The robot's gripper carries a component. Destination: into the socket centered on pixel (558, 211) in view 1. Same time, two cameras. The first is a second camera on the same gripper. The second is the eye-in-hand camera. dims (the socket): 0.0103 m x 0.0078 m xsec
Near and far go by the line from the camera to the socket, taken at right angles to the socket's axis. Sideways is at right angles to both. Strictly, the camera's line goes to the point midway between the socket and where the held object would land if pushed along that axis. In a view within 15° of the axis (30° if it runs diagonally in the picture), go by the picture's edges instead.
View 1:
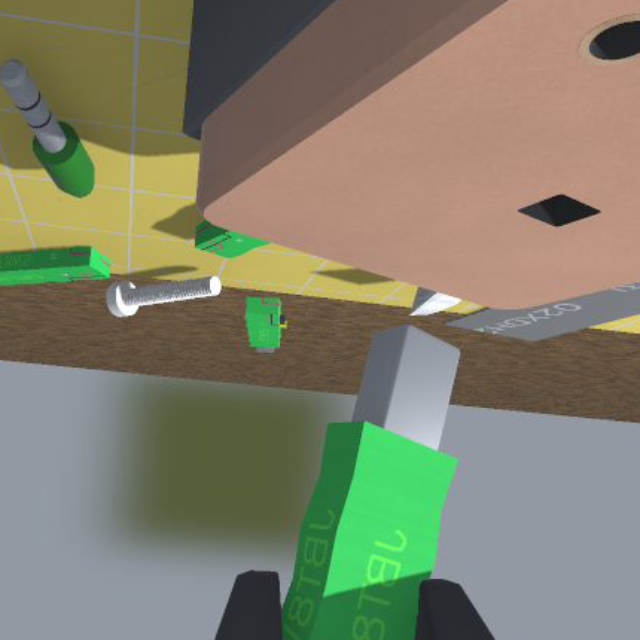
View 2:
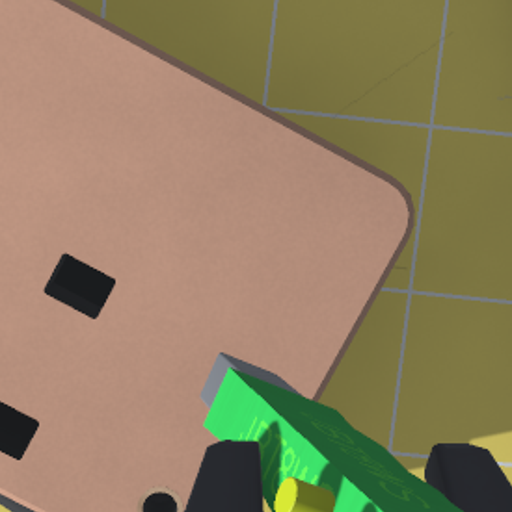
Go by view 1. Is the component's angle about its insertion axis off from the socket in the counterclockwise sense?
Yes.

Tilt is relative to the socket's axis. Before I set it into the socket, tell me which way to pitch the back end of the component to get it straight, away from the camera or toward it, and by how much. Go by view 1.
Away from the camera by 7°

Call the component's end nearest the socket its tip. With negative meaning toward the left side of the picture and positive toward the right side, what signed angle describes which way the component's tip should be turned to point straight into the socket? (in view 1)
-10°

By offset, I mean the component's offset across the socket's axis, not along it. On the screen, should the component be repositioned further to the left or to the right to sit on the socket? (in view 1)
It should be repositioned further to the right.

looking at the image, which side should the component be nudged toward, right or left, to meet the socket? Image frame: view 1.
right

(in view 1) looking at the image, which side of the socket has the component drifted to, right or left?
left

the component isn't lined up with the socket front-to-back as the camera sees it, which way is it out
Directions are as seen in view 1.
forward, toward the camera

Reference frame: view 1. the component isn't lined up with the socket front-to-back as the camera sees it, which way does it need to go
back, away from the camera

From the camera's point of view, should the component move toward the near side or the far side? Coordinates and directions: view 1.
Toward the far side.
